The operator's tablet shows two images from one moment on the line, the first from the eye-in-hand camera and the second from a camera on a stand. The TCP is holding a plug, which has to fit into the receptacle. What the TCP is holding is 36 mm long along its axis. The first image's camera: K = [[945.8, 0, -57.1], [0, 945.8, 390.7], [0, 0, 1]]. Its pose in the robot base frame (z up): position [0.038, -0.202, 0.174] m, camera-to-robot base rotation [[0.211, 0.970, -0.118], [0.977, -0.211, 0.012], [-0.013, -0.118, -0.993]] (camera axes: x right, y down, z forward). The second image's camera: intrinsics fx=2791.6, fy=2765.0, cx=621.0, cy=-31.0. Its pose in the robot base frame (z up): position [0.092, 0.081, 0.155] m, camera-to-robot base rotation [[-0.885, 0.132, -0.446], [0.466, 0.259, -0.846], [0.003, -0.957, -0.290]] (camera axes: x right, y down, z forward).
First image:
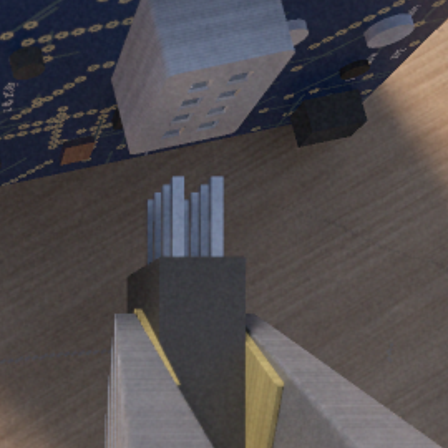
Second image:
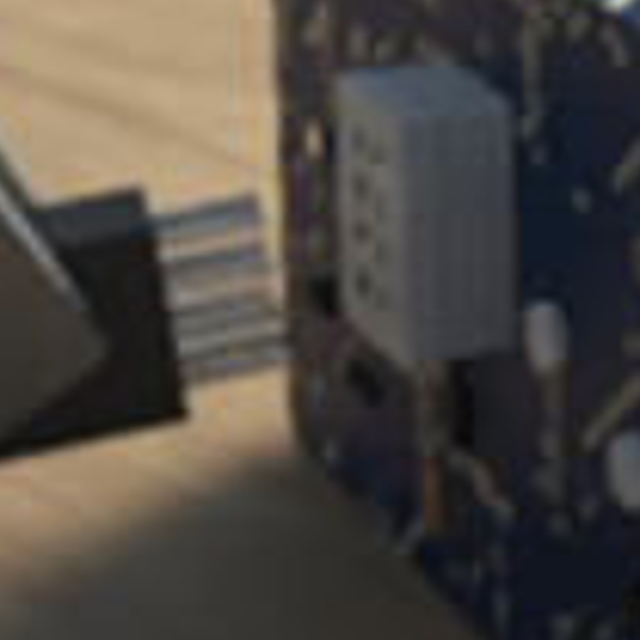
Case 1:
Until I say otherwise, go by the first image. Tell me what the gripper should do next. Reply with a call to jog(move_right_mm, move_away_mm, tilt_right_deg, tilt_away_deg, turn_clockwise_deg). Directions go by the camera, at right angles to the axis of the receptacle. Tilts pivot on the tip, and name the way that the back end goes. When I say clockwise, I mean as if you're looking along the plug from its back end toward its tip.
jog(5.6, -4.4, 14, -3, 0)

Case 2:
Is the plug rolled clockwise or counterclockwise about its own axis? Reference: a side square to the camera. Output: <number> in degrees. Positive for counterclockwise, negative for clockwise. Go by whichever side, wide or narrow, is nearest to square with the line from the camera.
-14
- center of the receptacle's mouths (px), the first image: (204, 107)
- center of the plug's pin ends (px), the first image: (181, 190)
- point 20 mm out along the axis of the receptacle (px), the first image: (241, 248)
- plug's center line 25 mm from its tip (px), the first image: (181, 368)
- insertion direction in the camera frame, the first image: [-0.21, -0.97, 0.12]
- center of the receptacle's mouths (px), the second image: (370, 221)
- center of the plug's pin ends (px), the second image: (273, 278)
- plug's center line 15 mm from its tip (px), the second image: (123, 311)
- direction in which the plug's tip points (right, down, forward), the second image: [0.96, -0.19, 0.22]
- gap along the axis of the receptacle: 9 mm
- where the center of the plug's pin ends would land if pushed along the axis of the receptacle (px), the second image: (356, 262)
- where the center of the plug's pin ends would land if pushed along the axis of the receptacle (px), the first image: (166, 130)
